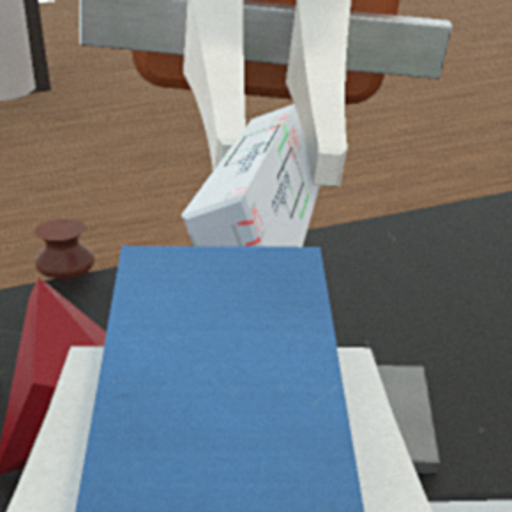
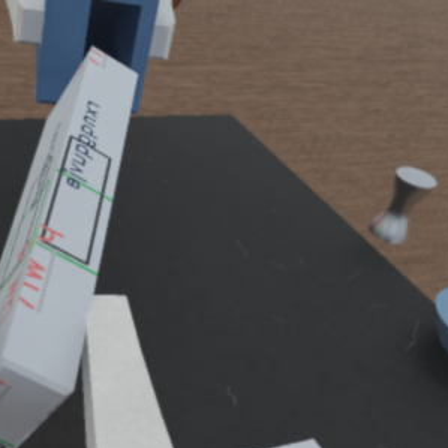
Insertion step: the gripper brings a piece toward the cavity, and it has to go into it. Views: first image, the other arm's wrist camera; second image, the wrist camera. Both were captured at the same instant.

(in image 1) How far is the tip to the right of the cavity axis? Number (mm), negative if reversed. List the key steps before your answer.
Tip at (233, 263), cavity at (199, 333)
Gap along the axis ≈ 23.6 mm
Pushed straight in, it lands at (234, 348)
Its miss has a component of 35.7 px right
Scale that way ≈ 7.3 px/mm
Offset = 35.7 / 7.3 = 4.9 mm
=> 4.9

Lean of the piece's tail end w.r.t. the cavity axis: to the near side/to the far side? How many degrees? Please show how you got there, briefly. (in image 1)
Tip at (233, 263)
50 mm back along its center line: (270, 185)
If it were straight, that would be at (231, 138)
The difference has a component of 43.2 px to the far side
At about 4.71 px/mm, that's 43.2 / 4.71 = 9.2 mm
Its tail end leans asin(9.2 / 50) = 11° that way, so its tip points to the near side
=> Far side, 11 degrees

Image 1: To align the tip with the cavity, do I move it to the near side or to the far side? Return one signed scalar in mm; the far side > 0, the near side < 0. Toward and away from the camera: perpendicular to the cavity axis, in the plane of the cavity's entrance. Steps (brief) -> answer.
Image 1: tip at (233, 263), cavity at (199, 333)
Image 2: tip at (91, 95), cavity at (109, 48)
Let g be the gap along the axis, d the offset away from image 1's camera, and s the offset to the right in image 1
s ≈ 4.9 mm
In image 1 it looks 11.2 mm out along the axis: 0.56 g - 0.83 d + 0.03 s = 11.2
In image 2 it looks 7.9 mm out along the axis: 0.31 g + 0.89 d - 0.34 s = 7.9
Solving: g = 23.5 mm, d = 2.6 mm
=> -2.6

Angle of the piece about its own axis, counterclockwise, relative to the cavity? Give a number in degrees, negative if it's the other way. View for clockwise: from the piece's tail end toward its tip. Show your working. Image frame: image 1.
Across its tip, its midline runs from (207, 271) to (260, 254)
Matched to the cavity, that would run from (205, 261) to (261, 265)
So it's rolled about 22° clockwise
=> -22

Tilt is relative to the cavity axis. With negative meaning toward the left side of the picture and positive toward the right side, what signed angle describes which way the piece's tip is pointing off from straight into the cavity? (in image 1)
-9°

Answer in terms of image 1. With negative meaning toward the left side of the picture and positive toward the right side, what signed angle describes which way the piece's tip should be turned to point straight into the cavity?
+9°

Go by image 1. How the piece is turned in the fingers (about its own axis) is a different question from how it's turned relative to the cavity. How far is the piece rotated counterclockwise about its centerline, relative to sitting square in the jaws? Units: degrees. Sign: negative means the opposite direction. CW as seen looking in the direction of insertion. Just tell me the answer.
-26
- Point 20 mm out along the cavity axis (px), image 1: (201, 260)
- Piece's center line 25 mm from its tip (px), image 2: (72, 166)
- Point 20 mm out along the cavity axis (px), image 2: (115, 80)
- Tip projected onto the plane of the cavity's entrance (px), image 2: (86, 57)
